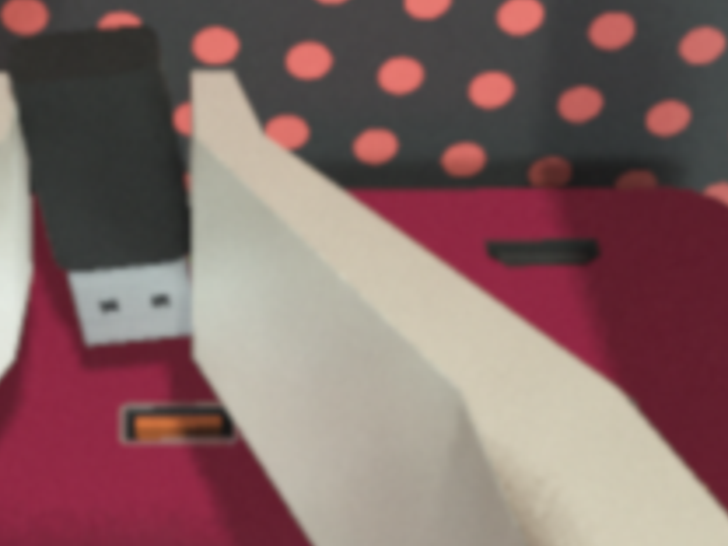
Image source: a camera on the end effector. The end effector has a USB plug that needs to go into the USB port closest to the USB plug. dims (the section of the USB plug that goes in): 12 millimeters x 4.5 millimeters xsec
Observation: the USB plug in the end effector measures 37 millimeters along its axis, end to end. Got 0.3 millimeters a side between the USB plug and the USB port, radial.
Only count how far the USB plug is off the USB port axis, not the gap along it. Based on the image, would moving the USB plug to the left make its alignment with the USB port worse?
Yes

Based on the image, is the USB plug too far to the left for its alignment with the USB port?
Yes

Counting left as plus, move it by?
-3.7 mm

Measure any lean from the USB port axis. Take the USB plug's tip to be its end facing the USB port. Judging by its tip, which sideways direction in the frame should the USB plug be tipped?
Left

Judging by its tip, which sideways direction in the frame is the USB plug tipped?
Right

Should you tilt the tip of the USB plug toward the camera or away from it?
toward

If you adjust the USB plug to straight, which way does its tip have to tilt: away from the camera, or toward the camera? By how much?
Toward the camera, 2 degrees

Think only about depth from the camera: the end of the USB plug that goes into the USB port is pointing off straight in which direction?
Away from the camera

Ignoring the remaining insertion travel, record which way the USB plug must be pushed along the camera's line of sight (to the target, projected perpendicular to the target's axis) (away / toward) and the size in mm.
Away, 4.2 mm
